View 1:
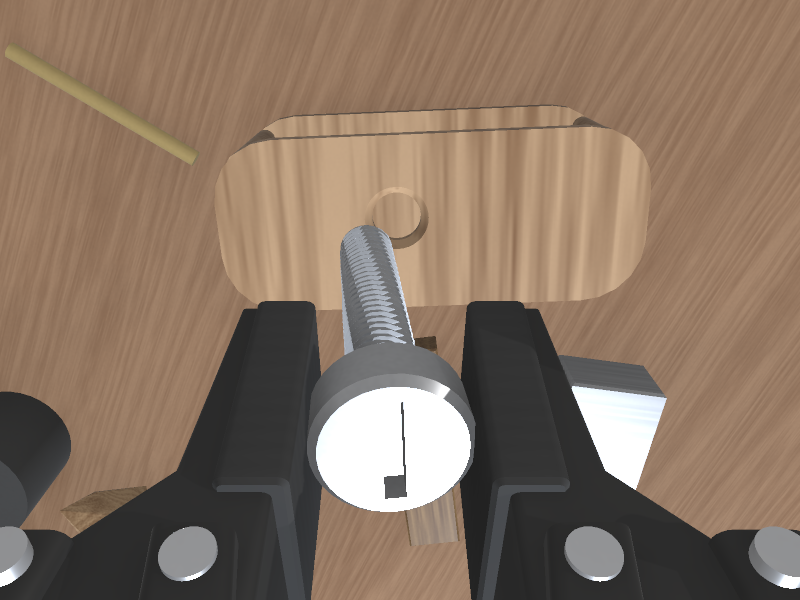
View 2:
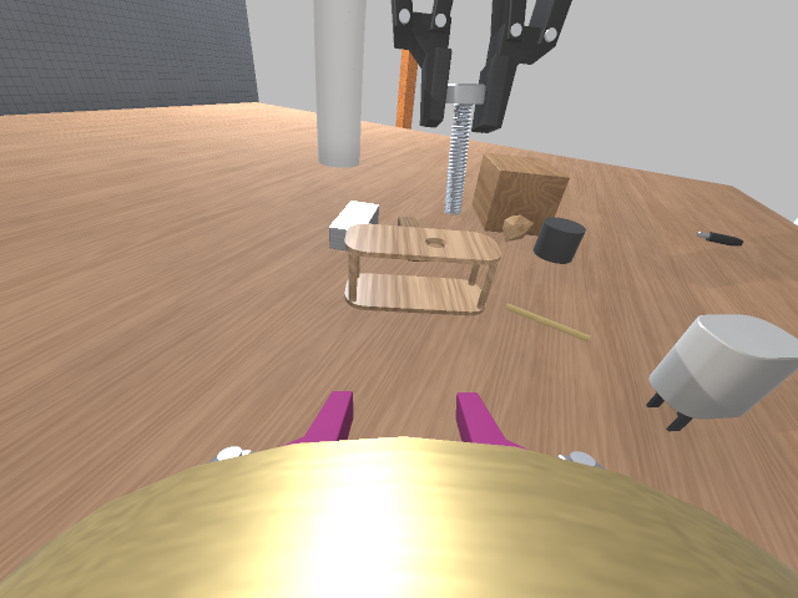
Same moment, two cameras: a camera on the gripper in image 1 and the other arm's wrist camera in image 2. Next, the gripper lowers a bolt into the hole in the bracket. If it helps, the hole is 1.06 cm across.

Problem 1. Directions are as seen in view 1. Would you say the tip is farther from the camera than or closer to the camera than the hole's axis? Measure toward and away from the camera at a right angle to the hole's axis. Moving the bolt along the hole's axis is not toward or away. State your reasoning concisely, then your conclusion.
View 1: tip at [365, 248], hole at [396, 218]
View 2: tip at [452, 212], hole at [436, 242]
Let g be the gap along the axis, d the offset away from view 1's camera, and s the offset to the right in view 1
s ≈ -5.9 mm
In view 1 it looks 5.5 mm out along the axis: 0.27 g + 0.96 d + 0.07 s = 5.5
In view 2 it looks 18.1 mm out along the axis: 0.91 g + 0.42 d - 0.05 s = 18.1
Solving: g = 19.2 mm, d = 0.8 mm
Answer: Farther
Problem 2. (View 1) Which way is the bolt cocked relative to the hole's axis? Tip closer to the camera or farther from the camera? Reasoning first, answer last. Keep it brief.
If it were straight, the bolt would be seen about 18° from end-on
It's seen about 22° from end-on
Its tail end leans 22 - 18 = 4° farther from the camera, so its tip points closer to the camera
Answer: Closer
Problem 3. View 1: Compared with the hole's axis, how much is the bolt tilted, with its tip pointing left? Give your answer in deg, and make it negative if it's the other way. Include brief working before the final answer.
Tip at [365, 248]
50 mm back along its center line: [386, 398]
If it were straight, that would be at [351, 376]
The difference has a component of 35.6 px right
At about 8.2 px/mm, that's 35.6 / 8.2 = 4.3 mm
Its tail end leans asin(4.3 / 50) = 5° that way, so its tip points left
Answer: 5
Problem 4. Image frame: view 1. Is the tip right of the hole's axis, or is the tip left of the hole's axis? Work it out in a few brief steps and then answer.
Tip at [365, 248], hole at [396, 218]
Gap along the axis ≈ 19.3 mm
Pushed straight in, it lands at [368, 220]
Its miss has a component of 27.7 px left
Scale that way ≈ 4.66 px/mm
Offset = 27.7 / 4.66 = 5.9 mm
Answer: Left
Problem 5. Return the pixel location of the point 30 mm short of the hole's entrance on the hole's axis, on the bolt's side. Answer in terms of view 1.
[398, 264]
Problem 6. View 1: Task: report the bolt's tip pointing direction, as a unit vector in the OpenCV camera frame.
[-0.08, -0.43, 0.90]
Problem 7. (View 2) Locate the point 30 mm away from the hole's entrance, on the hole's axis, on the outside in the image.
[445, 192]
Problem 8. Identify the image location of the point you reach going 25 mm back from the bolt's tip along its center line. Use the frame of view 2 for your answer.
[457, 165]
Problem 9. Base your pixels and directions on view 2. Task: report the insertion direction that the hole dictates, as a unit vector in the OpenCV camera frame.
[-0.10, 0.81, 0.58]
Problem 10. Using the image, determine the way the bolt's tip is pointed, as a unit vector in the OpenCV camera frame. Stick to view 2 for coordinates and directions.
[-0.01, 0.85, 0.53]
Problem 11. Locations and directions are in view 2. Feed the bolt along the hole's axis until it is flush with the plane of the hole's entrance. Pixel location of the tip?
[446, 243]
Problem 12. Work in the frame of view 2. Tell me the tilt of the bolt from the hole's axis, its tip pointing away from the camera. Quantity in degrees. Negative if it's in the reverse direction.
-3
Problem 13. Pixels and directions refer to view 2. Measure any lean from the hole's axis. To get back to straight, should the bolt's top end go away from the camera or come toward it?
Toward
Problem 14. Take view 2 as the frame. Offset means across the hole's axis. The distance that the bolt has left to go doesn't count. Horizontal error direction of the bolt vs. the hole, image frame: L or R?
R
